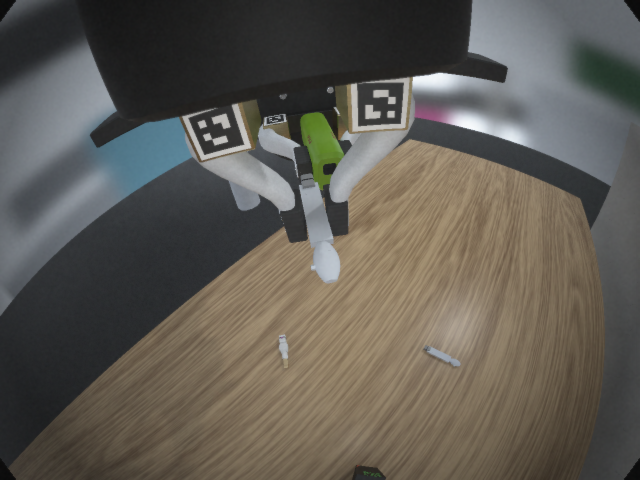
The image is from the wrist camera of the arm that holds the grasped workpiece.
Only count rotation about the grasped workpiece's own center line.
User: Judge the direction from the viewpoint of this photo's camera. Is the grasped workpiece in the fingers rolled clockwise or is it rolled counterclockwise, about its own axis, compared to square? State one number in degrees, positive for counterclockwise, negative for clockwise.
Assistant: -2.2

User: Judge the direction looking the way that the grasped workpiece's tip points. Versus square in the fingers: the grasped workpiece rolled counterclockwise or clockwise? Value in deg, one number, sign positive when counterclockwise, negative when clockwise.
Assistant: -2.2

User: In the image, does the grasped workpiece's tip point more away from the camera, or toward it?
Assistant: Away
